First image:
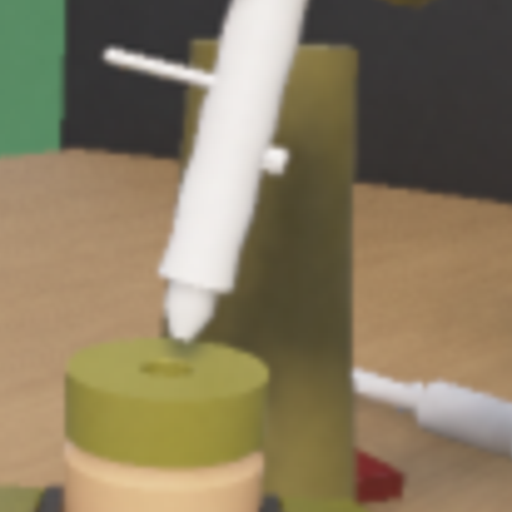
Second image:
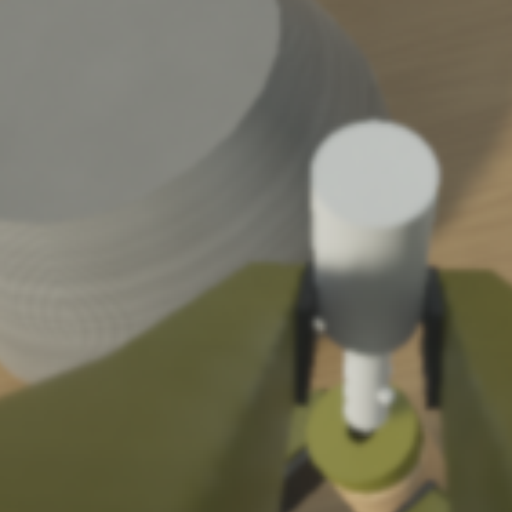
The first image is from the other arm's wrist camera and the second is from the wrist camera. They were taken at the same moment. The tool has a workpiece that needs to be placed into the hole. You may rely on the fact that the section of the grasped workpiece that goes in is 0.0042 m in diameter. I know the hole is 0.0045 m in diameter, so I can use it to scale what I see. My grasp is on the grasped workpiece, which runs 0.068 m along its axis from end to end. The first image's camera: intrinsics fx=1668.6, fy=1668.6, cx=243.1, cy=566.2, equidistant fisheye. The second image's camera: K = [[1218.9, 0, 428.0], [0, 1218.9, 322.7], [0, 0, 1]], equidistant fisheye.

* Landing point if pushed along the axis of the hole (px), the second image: [370, 427]
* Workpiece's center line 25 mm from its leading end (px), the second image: [368, 352]
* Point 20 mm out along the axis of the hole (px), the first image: [178, 137]
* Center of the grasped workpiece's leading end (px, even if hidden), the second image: [366, 421]
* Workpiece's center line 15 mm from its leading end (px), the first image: [225, 168]
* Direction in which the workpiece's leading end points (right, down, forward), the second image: [-0.06, 0.44, 0.90]
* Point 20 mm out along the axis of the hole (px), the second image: [323, 375]
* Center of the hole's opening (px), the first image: [167, 367]
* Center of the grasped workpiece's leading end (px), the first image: [181, 337]
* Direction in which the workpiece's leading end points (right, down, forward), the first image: [-0.26, 0.94, 0.22]
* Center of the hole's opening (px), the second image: [360, 428]
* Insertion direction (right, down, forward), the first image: [-0.06, 0.91, 0.41]
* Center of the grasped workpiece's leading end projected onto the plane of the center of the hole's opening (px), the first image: [179, 364]
